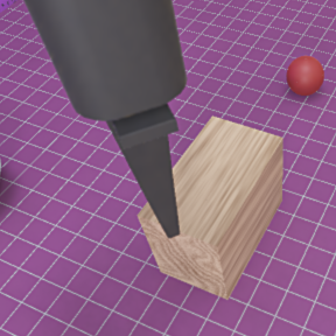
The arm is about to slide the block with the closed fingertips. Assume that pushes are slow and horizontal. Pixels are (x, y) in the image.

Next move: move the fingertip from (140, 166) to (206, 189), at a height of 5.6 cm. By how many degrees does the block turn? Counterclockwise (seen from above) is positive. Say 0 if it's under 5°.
0

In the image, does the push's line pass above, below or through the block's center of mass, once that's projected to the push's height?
Through it

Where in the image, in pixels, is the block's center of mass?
(220, 206)
